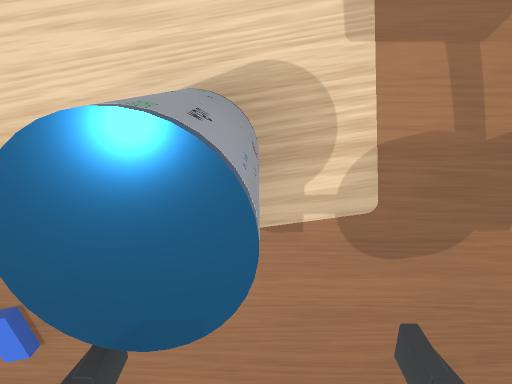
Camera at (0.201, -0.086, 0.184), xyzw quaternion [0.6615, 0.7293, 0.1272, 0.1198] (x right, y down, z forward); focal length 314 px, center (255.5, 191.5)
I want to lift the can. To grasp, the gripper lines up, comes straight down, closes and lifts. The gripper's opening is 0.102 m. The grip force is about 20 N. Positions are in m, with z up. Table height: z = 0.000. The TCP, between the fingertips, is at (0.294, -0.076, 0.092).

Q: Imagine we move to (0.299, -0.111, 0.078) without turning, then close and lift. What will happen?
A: The fingers miss it, and close on air.

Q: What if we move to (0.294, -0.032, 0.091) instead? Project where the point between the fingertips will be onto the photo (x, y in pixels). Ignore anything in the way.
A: (374, 348)

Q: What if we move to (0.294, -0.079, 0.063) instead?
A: (254, 290)

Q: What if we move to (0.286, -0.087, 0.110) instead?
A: (229, 365)

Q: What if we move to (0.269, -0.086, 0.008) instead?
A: (248, 196)

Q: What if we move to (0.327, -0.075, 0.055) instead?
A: (256, 333)

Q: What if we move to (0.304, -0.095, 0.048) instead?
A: (222, 287)
